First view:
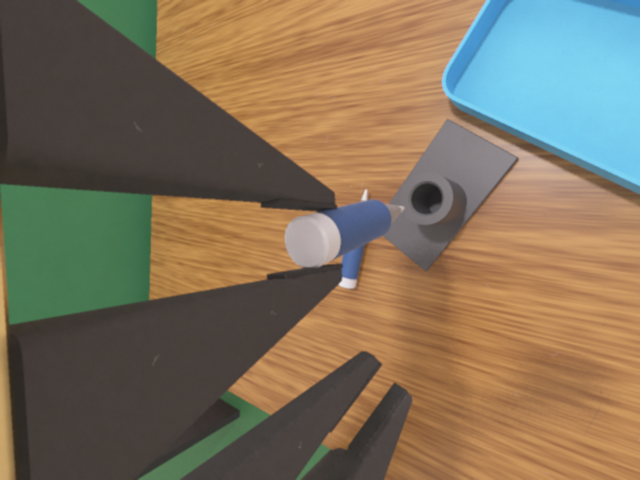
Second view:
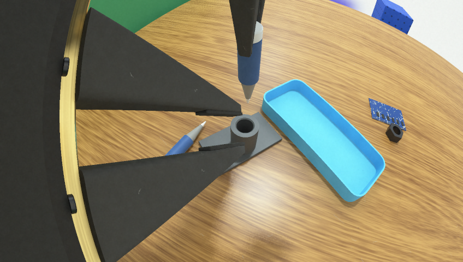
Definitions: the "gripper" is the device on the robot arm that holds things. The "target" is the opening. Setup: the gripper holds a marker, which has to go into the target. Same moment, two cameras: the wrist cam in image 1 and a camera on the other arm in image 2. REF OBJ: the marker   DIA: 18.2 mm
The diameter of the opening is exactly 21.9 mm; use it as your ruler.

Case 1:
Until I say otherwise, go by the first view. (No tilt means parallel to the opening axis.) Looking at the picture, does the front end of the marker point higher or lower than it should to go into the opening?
higher
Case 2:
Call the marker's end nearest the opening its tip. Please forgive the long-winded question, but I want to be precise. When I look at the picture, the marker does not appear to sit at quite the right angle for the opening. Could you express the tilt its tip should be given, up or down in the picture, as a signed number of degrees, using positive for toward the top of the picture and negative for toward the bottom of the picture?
-9°
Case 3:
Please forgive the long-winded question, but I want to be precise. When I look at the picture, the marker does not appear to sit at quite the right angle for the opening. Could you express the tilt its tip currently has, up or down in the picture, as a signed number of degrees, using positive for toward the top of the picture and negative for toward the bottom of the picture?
+9°
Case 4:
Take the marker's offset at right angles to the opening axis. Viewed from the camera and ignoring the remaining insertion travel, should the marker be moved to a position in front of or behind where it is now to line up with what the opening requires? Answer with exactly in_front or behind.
behind
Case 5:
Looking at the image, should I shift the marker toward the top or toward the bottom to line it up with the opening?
Shift it toward the top of the image.
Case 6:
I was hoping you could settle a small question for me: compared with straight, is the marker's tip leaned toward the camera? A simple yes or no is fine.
No
